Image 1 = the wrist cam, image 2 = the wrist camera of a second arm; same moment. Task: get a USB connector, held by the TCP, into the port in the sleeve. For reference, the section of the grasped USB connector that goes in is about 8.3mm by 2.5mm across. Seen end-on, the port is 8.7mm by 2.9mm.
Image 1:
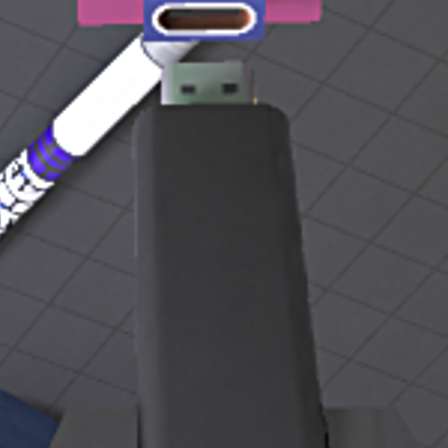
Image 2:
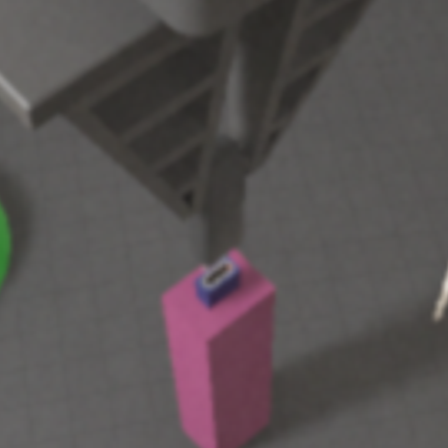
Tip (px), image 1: (206, 70)
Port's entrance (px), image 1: (204, 18)
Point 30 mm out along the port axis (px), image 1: (221, 292)
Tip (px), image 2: (216, 260)
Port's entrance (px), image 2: (217, 274)
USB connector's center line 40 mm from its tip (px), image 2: (216, 169)
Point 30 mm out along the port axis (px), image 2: (214, 208)
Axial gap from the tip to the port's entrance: 7 mm
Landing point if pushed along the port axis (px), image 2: (217, 273)
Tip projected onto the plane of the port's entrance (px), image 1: (203, 17)
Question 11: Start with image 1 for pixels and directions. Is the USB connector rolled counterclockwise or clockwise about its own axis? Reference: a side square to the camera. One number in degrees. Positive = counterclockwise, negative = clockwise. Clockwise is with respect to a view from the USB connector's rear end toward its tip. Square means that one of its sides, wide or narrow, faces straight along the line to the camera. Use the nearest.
-3
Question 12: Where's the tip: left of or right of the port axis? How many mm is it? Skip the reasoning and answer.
0 mm
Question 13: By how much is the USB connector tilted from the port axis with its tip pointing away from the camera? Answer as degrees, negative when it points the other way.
-2
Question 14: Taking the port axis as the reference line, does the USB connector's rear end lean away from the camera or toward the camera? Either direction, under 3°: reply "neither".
neither
